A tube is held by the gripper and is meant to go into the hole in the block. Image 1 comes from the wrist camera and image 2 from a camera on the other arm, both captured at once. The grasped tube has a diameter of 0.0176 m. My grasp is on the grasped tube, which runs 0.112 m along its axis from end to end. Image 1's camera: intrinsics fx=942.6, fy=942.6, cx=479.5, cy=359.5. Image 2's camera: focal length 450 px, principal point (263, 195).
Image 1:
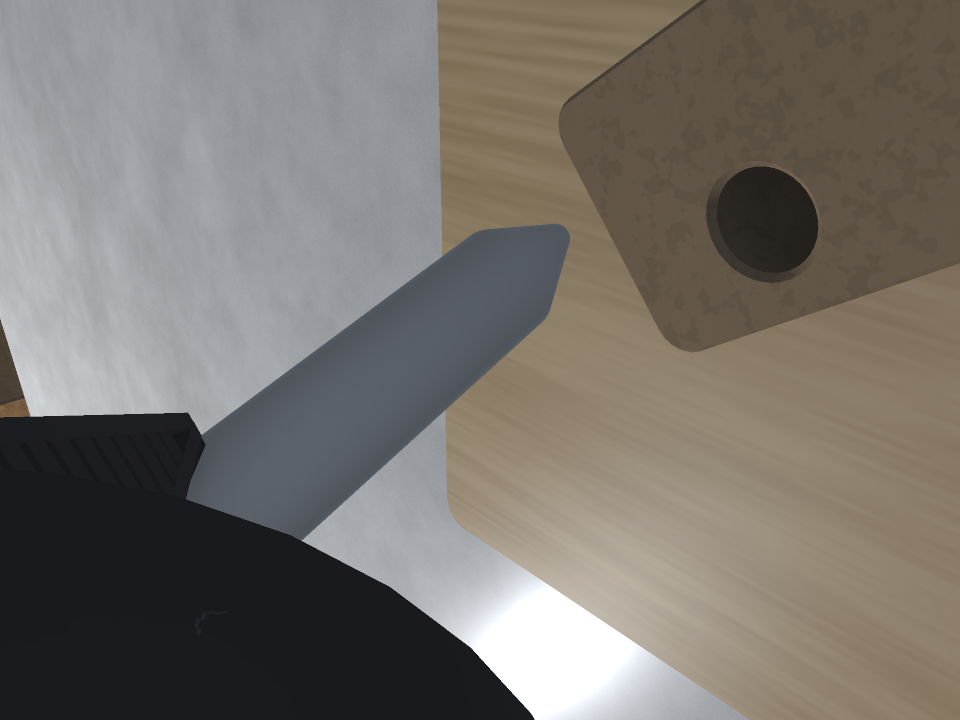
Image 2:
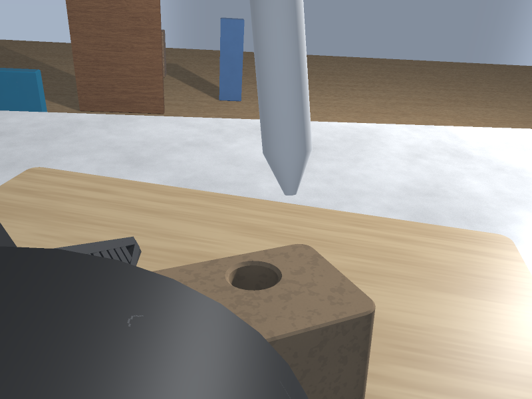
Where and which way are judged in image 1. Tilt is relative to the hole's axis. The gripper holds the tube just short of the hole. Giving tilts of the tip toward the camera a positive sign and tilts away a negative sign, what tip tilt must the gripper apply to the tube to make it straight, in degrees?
+2.0°
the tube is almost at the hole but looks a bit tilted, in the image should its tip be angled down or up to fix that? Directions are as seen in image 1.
its tip should be angled down.
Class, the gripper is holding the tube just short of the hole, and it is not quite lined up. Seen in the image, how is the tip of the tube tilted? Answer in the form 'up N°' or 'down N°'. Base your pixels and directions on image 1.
up 8.8°
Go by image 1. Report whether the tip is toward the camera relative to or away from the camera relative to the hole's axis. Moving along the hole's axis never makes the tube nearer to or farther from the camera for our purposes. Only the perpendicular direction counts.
away
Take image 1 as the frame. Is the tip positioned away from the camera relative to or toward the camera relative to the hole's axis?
away
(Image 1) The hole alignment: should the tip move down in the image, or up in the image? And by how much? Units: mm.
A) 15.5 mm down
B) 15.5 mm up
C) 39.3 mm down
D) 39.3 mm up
A
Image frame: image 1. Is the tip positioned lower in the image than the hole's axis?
no
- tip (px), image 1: (559, 235)
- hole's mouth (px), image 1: (761, 223)
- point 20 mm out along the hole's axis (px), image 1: (702, 259)
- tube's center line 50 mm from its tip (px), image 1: (359, 400)
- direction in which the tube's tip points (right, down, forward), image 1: [0.59, -0.52, 0.62]
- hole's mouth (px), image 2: (253, 274)
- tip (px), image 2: (290, 194)
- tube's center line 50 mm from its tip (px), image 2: (280, 50)
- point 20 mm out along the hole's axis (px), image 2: (253, 231)
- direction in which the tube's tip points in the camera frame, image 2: [0.09, 0.97, 0.24]
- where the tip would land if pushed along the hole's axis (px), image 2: (287, 289)
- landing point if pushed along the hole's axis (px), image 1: (692, 167)
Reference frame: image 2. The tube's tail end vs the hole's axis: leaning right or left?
left
